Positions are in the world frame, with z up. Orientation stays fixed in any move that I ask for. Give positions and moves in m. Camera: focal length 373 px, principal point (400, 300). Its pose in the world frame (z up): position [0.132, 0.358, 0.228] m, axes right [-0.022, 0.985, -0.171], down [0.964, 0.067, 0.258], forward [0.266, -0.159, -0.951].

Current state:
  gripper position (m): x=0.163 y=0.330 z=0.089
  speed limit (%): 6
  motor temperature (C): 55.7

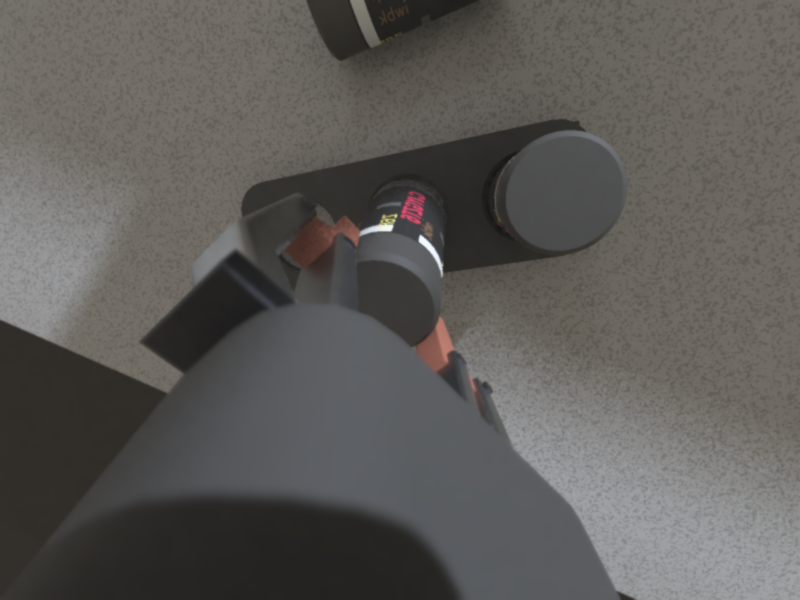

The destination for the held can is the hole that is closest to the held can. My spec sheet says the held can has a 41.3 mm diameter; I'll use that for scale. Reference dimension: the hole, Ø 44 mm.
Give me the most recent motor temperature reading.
55.7 C
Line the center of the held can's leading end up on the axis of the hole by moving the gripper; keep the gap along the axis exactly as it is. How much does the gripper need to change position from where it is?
x=0.001 y=-0.001 z=0.000
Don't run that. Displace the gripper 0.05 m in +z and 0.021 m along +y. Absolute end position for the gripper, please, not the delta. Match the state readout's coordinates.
x=0.163 y=0.351 z=0.139
